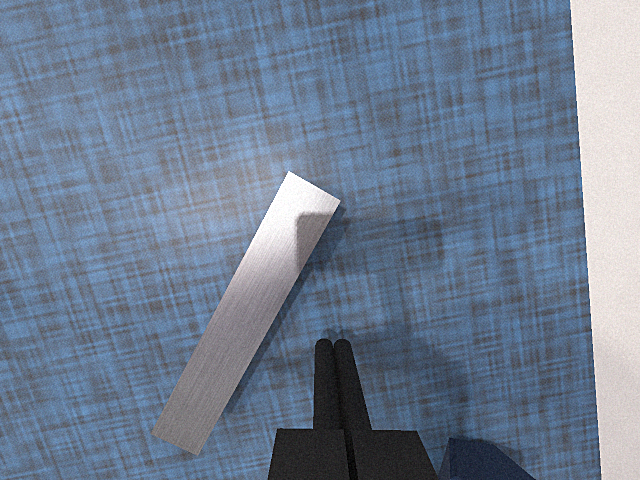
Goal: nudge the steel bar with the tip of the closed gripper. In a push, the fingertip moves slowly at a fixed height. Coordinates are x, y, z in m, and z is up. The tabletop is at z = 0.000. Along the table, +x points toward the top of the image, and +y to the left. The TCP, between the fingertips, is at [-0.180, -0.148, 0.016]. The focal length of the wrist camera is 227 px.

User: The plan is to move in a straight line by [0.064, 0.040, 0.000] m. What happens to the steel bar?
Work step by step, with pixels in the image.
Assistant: The push goes from [332, 353] to [259, 243].
In the image, it goes mostly up.
The center of mass is at [248, 312].
The push's line passes right of the center of mass.
Pushing up, right of the center of mass, turns it counterclockwise.
Answer: It slides, and turns counterclockwise by about 25° (seen from above).
